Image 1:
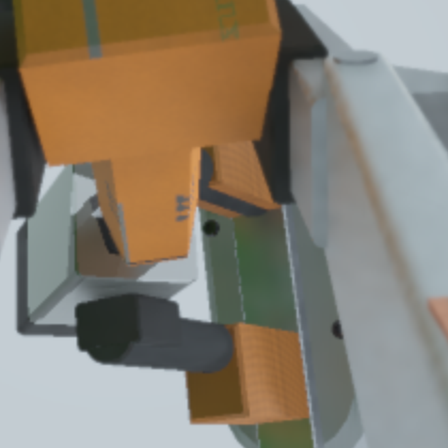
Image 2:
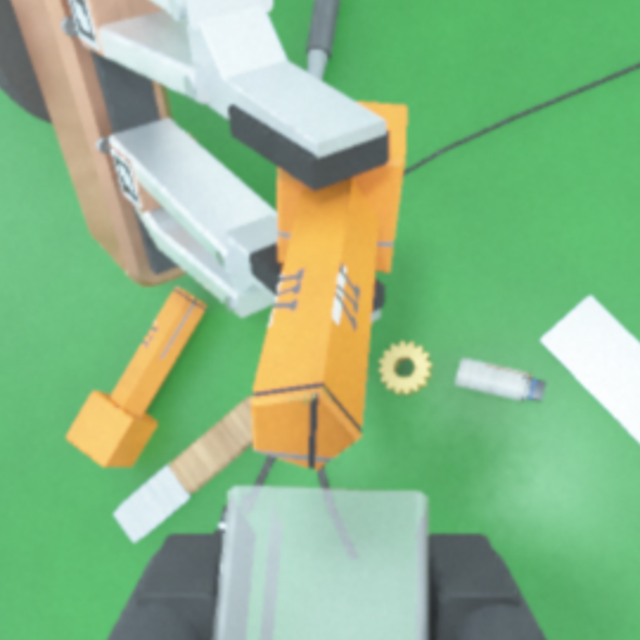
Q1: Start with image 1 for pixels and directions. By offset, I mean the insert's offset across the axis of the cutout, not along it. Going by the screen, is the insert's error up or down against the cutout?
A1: The error is down on the screen.

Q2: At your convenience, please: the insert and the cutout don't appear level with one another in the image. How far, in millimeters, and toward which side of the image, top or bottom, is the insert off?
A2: Toward the bottom, 6 mm

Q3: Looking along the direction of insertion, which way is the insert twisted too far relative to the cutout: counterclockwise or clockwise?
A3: counterclockwise

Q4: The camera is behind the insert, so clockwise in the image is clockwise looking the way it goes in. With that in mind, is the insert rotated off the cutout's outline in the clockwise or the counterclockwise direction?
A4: It's rotated off in the counterclockwise direction.

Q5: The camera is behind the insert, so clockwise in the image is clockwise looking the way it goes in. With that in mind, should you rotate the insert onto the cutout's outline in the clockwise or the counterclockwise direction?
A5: Rotate it in the clockwise direction.

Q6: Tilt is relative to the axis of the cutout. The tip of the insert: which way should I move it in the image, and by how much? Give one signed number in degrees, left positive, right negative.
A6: 20°

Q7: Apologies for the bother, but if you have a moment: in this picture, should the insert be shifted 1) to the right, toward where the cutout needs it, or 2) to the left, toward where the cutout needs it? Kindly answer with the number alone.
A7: 1

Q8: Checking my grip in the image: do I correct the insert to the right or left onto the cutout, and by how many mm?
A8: Right, 1 mm

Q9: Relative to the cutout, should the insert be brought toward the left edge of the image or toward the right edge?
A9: It should be brought toward the right edge.
